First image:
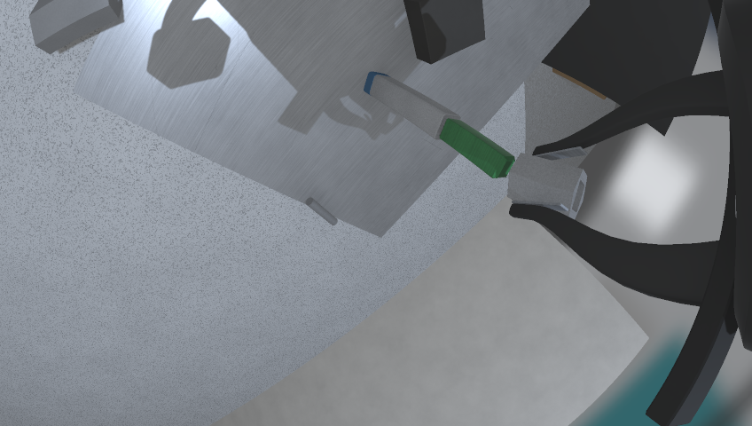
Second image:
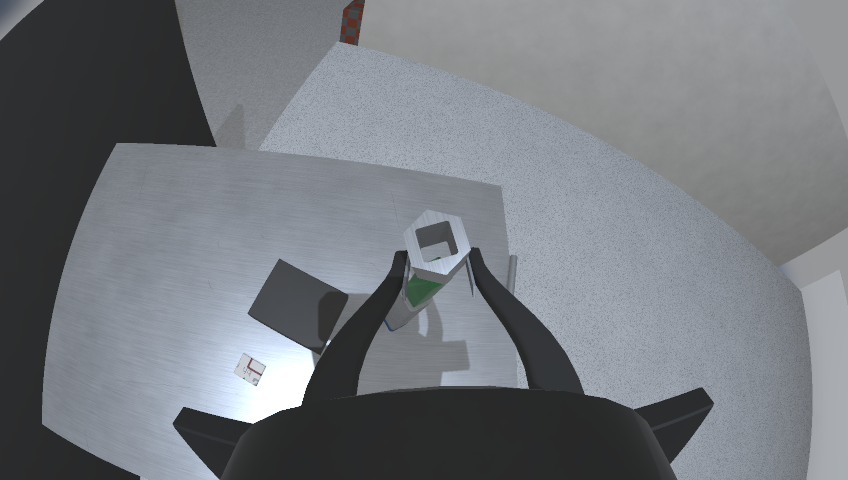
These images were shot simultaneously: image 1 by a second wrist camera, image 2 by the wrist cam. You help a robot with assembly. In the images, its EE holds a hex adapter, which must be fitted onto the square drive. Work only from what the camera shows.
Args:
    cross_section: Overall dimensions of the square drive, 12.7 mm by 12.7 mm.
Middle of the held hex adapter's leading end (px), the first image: (518, 177)
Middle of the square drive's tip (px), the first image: (506, 169)
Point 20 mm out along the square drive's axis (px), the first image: (537, 194)
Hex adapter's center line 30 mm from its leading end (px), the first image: (574, 195)
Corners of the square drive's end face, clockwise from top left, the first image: (506, 160), (515, 160), (506, 177), (496, 178)
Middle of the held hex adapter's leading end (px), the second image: (437, 258)
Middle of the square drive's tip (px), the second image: (436, 271)
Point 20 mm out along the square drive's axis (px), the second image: (450, 255)
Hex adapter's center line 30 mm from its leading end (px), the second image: (436, 242)
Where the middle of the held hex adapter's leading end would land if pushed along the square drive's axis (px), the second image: (433, 262)
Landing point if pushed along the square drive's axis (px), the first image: (509, 170)

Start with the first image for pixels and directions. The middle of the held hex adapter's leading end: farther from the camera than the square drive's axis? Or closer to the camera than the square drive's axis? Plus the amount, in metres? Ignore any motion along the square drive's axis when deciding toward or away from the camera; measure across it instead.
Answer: Farther, 0.004 m

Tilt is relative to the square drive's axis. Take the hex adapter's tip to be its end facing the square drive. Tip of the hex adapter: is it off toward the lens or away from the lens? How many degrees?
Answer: Away from the lens, 7°

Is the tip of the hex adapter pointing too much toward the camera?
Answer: No

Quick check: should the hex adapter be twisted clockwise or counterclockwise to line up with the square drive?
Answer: counterclockwise

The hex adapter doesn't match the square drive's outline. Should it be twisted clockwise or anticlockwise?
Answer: anticlockwise

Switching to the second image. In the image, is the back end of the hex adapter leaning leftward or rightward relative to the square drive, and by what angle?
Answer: Leftward, 17°

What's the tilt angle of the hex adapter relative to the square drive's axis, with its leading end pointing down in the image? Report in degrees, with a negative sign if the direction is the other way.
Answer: -11

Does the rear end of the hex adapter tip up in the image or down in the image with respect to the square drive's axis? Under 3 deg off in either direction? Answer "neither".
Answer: Down
